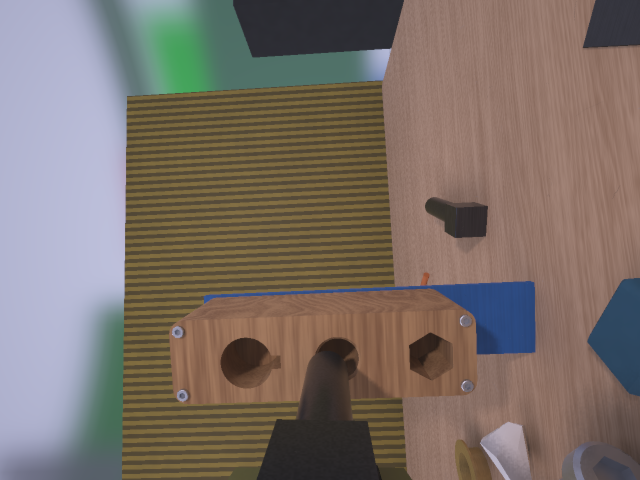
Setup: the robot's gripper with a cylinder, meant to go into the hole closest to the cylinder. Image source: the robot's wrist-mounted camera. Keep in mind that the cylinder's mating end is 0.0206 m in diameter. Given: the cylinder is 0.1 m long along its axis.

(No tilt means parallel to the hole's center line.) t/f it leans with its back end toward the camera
true
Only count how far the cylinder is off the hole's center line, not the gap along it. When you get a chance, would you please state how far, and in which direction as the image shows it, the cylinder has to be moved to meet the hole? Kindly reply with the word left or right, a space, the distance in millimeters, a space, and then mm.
right 5.6 mm
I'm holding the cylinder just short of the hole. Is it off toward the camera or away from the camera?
It's off away from the camera.
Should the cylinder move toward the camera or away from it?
toward
